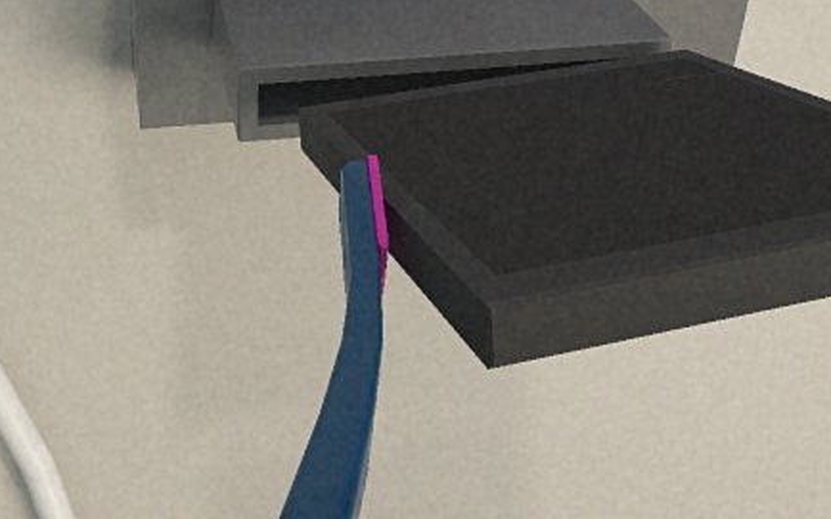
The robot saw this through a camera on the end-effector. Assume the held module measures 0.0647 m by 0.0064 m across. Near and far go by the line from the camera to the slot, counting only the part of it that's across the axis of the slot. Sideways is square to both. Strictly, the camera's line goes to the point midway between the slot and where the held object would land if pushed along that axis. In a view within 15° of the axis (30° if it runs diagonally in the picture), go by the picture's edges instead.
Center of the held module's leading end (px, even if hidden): (499, 96)
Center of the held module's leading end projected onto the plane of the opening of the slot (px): (486, 77)

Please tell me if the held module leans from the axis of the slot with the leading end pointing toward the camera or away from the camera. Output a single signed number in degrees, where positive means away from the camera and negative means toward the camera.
13
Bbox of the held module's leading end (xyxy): [300, 51, 682, 145]

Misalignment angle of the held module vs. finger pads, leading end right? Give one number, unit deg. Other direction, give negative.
-12

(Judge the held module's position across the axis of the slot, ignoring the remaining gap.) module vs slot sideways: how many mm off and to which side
4.6 mm, right

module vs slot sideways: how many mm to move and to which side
4.6 mm, left

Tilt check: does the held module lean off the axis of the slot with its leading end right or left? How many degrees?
Left, 12°

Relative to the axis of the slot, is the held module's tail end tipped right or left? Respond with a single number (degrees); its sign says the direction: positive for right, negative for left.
12
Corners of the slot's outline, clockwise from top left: (258, 84), (655, 55), (647, 95), (257, 126)
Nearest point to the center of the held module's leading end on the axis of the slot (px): (472, 109)
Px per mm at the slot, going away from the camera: 5.1

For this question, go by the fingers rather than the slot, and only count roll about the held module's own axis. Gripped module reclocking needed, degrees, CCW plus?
-6°

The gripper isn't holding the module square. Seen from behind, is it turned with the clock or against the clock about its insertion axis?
It's turned against the clock.
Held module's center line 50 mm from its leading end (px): (691, 210)

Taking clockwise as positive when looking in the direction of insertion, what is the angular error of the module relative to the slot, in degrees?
-3°

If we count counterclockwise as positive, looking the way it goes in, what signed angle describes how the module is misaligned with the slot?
3°
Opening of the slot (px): (460, 90)
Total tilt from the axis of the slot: 17°
